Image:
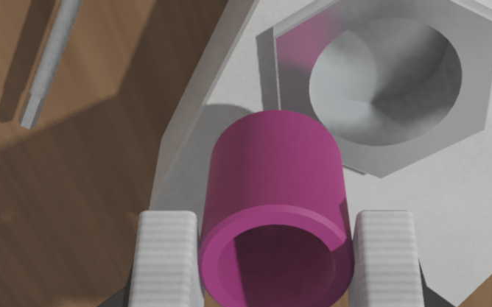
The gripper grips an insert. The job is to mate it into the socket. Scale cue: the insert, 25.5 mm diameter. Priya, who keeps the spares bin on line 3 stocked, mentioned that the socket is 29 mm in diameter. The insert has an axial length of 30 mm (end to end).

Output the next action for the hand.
Tilt the insert's rear end 7 deg farther from the camera, pivoting on its leading end. Move the insert 22.1 mm right and 9.6 mm closer to the camera. Then guide it straight in.
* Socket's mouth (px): [385, 86]
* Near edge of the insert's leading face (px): [267, 110]
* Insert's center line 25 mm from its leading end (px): [276, 251]
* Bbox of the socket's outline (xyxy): [309, 17, 462, 146]
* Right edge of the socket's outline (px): [462, 78]
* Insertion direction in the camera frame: [0.00, -0.70, 0.72]
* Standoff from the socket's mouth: 9.5 mm
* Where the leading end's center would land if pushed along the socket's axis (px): [276, 137]
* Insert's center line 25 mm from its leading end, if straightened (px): [276, 263]
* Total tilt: 7 deg
